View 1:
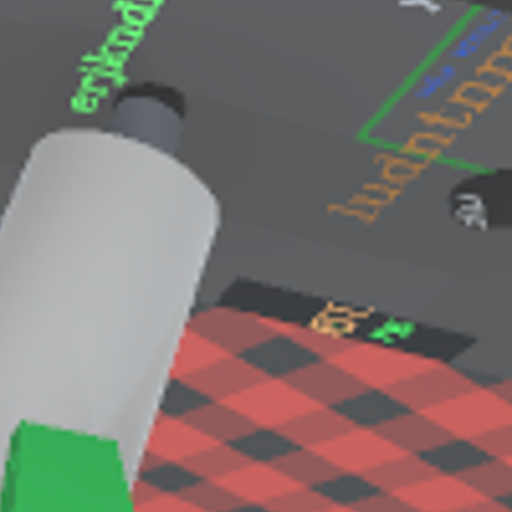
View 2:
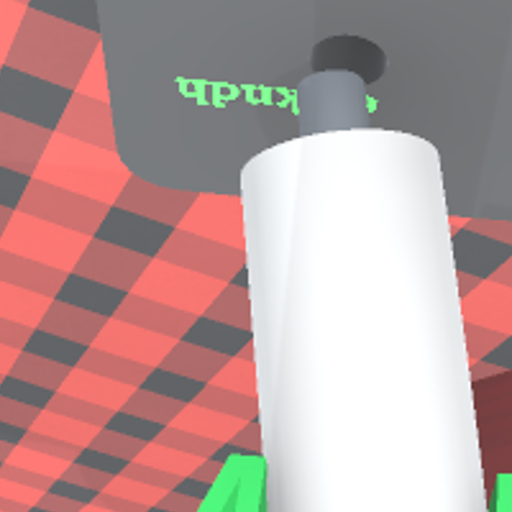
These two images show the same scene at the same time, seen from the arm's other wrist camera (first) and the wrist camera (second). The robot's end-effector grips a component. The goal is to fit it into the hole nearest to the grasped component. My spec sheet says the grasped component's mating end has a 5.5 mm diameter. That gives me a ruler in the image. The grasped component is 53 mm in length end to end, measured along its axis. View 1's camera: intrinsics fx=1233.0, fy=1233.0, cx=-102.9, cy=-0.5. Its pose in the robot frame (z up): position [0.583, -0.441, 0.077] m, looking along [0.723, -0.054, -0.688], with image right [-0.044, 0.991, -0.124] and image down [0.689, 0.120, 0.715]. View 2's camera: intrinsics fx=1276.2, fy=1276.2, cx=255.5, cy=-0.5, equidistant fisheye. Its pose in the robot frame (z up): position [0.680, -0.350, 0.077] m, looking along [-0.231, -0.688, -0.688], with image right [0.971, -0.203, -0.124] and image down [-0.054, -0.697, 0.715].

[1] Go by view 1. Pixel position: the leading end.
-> [149, 116]
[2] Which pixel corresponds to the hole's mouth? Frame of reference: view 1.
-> [149, 107]
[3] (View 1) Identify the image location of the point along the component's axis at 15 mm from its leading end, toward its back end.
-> [90, 274]
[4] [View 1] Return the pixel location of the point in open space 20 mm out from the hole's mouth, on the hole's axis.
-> [154, 320]
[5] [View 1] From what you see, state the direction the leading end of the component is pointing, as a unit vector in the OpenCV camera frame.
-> [0.41, -0.74, 0.53]
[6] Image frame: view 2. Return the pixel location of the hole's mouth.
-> [348, 61]
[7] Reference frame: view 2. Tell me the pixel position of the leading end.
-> [330, 84]
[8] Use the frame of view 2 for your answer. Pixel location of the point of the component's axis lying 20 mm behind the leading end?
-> [357, 330]
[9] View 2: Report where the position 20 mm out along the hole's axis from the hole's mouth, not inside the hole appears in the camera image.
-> [325, 274]
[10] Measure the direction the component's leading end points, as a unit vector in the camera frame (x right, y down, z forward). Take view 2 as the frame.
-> [-0.08, -0.87, 0.49]
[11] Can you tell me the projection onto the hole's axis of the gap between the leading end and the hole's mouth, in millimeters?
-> 2
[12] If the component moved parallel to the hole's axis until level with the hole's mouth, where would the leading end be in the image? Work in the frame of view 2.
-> [332, 64]
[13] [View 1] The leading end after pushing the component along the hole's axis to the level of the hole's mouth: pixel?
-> [149, 96]
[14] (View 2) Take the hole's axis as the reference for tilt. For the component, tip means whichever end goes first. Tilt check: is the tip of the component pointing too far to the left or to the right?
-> left
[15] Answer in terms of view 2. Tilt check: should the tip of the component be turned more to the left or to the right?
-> right
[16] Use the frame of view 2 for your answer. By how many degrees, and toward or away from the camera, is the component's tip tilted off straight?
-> 15 degrees, toward the camera.
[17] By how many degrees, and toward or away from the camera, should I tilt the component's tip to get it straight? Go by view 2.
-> 15 degrees, away from the camera.
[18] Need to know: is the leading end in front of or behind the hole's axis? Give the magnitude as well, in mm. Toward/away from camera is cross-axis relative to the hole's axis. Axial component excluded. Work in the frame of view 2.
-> 1 mm behind
